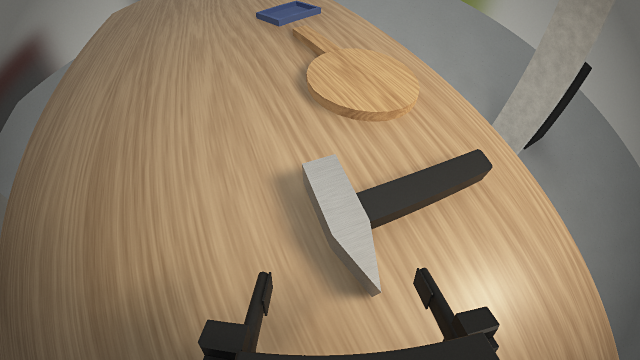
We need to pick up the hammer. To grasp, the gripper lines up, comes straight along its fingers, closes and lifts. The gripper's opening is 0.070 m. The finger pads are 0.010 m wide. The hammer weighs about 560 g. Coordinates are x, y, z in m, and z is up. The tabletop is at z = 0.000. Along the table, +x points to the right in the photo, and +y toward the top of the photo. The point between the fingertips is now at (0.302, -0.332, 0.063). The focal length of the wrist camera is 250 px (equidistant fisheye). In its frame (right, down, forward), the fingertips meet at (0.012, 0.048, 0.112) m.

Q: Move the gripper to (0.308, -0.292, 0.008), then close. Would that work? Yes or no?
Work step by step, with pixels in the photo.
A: Open fingertips: (295, 238) and (389, 236)
Their height above the table: 0.008 m
Way in: clear.
The fingers overlap it by 0.037 m from their tips.
Width at the pads: 0.028 m
Once gripped, the pads press on it about 10° from head-on.
Weight: about 560 g
Center of mass: (348, 211)
The pads can hold that.
Answer: Yes

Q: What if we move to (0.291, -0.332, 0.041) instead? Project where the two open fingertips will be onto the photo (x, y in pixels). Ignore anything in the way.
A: (258, 284) and (382, 284)

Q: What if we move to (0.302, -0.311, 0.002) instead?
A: (287, 265) and (382, 263)

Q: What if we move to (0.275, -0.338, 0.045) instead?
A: (229, 291) and (357, 295)

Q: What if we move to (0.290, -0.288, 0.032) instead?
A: (266, 219) and (371, 219)

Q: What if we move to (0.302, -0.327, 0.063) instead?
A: (272, 268) and (413, 265)

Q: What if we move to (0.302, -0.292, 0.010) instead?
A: (287, 237) and (382, 236)

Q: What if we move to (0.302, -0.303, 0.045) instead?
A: (280, 235) and (398, 234)
